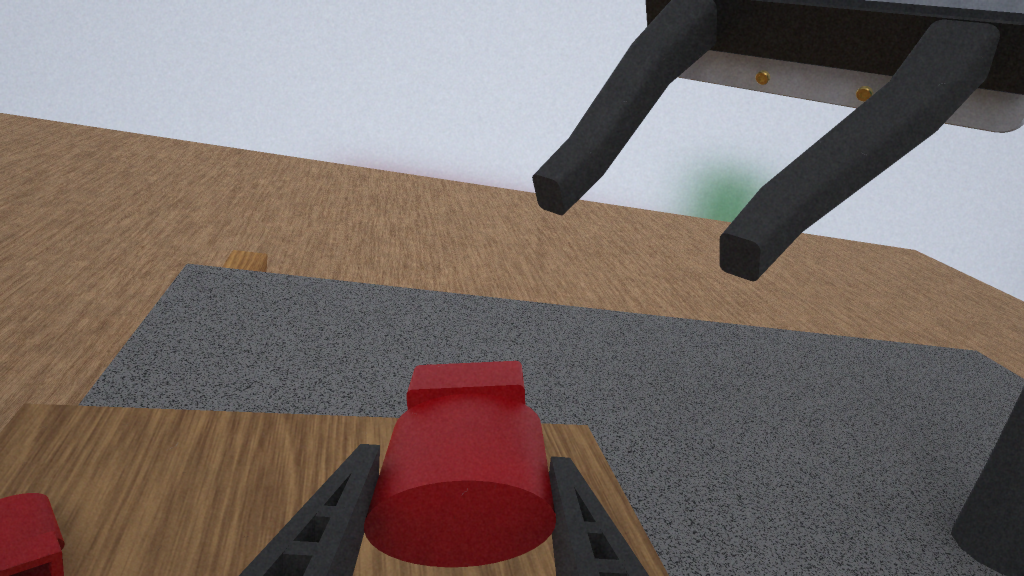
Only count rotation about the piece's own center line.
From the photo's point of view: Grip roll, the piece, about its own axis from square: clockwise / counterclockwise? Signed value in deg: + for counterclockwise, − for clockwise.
7

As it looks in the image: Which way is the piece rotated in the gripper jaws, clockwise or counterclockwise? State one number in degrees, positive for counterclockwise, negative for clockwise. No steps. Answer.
7
